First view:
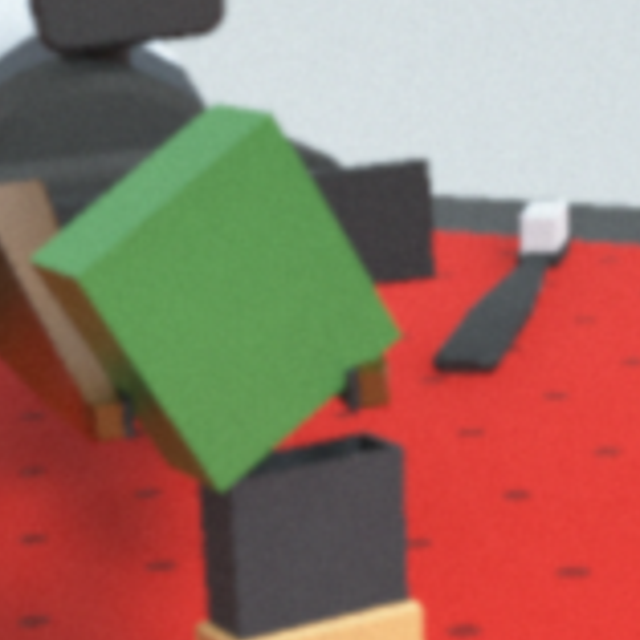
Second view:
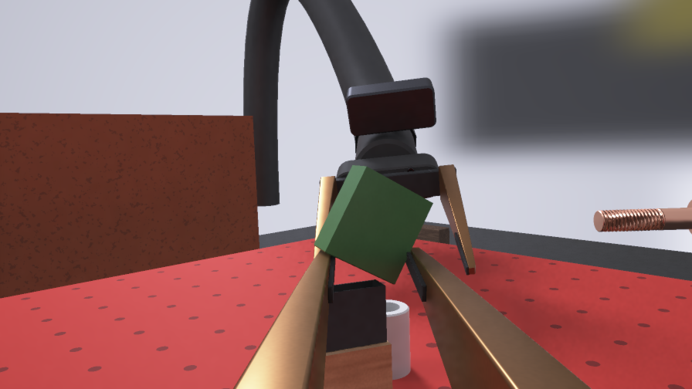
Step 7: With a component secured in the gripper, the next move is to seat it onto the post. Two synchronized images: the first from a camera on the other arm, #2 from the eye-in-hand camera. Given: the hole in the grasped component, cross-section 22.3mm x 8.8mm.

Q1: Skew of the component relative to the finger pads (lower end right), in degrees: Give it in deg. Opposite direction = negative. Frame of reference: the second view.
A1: -27
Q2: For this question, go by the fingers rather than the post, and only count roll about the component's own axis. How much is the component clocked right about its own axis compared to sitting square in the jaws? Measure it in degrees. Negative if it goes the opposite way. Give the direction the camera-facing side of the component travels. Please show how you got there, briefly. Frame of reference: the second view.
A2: Across its lower end, its midline runs from (318, 248) to (386, 280)
Square in the fingers, that would run from (317, 247) to (390, 283)
So it's rolled about 22° right
=> 22
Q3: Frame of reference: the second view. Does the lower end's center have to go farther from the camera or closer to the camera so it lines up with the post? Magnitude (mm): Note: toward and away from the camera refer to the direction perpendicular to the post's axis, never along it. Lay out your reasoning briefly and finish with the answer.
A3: The second view: lower end at (353, 265), post at (349, 286)
The first view: lower end at (285, 404), post at (300, 455)
Let g be the gap along the axis, d the offset away from the second view's camera, and s the offset to the right in the second view
s ≈ 1.7 mm
In the second view it looks 6.7 mm out along the axis: 0.96 g + 0.28 d = 6.7
In the first view it looks 5.6 mm out along the axis: 0.96 g - 0.27 d - 0.04 s = 5.6
Solving: g = 6.4 mm, d = 1.9 mm
=> 1.9 mm closer
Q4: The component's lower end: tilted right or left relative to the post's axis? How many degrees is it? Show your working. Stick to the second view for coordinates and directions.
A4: Lower end at (353, 265)
20 mm back along its center line: (380, 208)
If it were straight, that would be at (351, 202)
The difference has a component of 29.5 px right
At about 3.17 px/mm, that's 29.5 / 3.17 = 9.3 mm
Its upper end leans asin(9.3 / 20) = 28° that way, so its lower end points left
=> 28° left
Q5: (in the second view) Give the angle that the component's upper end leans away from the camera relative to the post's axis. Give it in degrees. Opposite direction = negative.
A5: 11
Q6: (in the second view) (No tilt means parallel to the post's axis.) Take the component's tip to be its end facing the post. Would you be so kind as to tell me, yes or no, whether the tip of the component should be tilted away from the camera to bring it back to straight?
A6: Yes
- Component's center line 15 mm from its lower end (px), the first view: (215, 294)
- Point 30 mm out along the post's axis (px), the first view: (286, 176)
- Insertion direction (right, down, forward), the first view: [0.08, 0.91, 0.40]
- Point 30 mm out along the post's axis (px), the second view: (345, 191)
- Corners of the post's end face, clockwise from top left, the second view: (312, 287), (375, 279), (385, 285), (319, 294)
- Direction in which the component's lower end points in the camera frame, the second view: [-0.44, 0.90, -0.08]
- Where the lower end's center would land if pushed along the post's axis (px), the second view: (354, 284)
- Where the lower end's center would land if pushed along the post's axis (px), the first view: (288, 461)
